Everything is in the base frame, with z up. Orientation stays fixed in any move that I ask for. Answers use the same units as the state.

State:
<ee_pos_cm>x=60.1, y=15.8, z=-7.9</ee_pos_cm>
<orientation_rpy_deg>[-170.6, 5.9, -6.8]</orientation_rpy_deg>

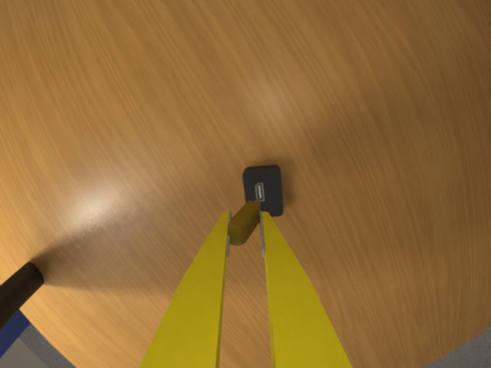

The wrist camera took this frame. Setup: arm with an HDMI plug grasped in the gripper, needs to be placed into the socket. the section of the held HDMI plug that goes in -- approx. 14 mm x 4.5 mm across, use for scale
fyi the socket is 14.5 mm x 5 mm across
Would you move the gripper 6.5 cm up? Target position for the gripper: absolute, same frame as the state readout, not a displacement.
x=60.1, y=15.8, z=-1.4
